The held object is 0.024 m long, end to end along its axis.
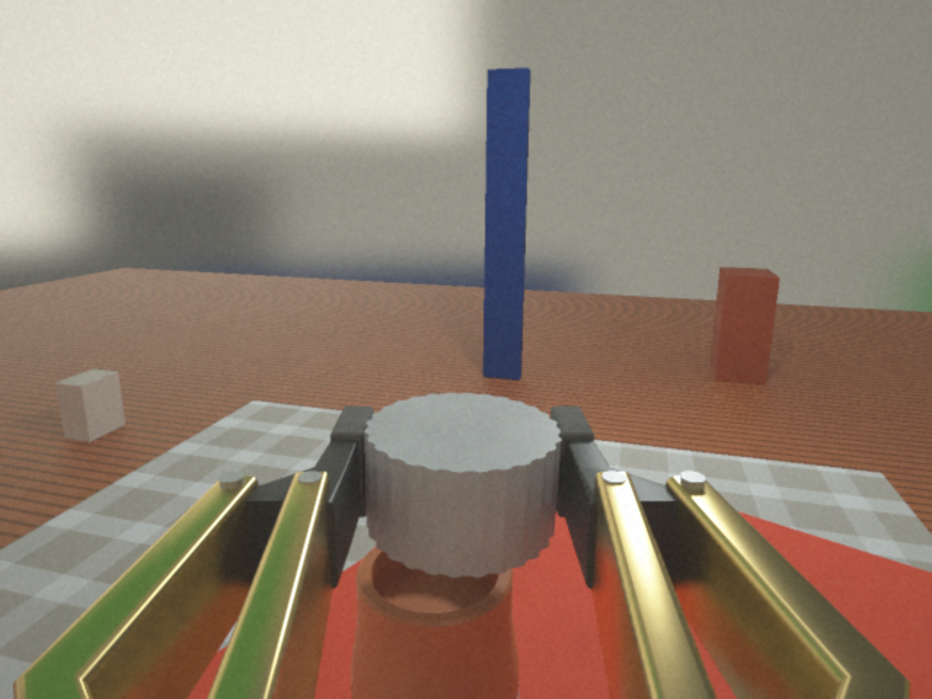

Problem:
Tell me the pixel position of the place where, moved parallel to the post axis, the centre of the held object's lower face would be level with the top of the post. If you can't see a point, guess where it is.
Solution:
(460, 566)
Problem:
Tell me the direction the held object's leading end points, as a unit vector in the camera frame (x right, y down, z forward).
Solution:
[-0.03, 0.97, 0.25]
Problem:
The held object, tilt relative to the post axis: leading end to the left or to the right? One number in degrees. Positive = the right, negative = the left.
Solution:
-1.2
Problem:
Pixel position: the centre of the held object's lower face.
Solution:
(460, 518)
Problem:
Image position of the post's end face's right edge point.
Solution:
(509, 568)
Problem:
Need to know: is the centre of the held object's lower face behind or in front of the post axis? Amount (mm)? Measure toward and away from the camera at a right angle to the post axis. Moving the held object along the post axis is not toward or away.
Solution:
0.8 mm behind
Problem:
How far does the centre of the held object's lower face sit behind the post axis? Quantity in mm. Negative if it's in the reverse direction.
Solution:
0.8
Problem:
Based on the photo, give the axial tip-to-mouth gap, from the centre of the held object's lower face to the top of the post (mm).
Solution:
13.6
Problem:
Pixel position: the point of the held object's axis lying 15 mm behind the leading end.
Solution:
(462, 462)
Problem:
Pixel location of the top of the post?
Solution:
(435, 568)
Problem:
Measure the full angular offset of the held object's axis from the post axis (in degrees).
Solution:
1.2
